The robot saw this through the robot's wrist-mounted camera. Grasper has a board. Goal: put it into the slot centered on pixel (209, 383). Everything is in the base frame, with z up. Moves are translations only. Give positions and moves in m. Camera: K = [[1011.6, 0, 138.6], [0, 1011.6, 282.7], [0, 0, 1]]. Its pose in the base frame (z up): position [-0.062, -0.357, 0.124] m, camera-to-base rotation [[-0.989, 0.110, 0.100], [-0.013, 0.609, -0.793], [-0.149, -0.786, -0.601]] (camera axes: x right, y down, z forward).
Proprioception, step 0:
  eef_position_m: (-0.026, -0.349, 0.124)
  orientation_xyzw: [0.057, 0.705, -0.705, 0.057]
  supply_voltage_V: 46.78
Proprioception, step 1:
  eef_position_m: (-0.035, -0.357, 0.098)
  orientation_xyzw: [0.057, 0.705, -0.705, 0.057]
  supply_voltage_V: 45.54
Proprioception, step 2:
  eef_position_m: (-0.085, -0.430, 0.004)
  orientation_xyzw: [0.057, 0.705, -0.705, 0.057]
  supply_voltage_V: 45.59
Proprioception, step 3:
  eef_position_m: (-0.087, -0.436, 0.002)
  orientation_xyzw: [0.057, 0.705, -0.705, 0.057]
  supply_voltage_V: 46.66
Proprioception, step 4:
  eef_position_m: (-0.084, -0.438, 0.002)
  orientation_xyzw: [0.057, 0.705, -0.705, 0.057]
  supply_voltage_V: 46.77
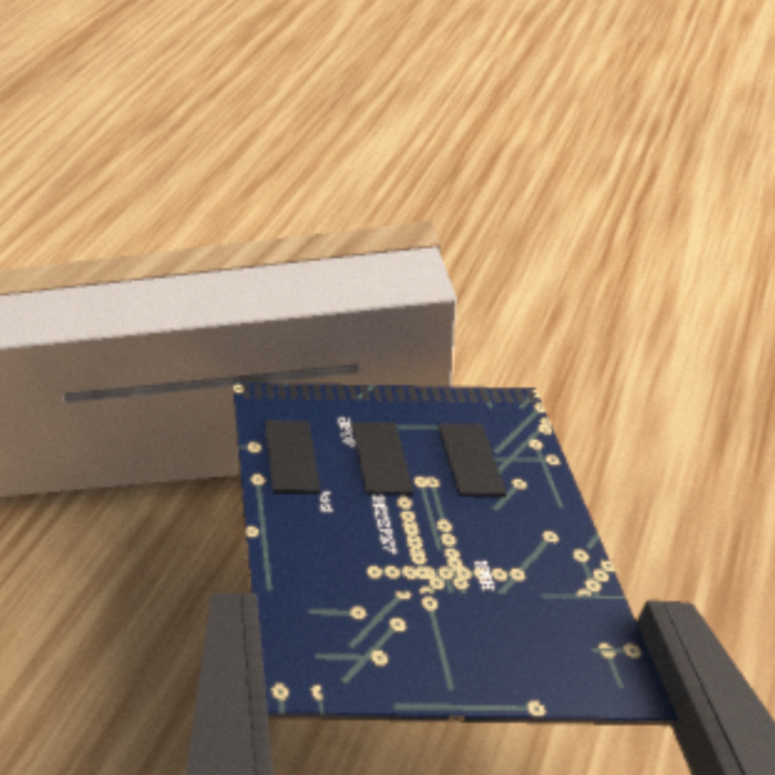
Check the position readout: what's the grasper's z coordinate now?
0.002
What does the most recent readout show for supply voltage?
46.77 V
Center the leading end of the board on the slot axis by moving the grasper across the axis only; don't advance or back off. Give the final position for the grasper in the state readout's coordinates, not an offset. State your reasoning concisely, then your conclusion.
Now at (-0.084, -0.438, 0.002)
Move by (0.029, 0.000, 0.002)
x: -0.084 + 0.029 = -0.055
y: -0.438 + 0.000 = -0.438
z: 0.002 + 0.002 = 0.004
So: (-0.055, -0.438, 0.004)
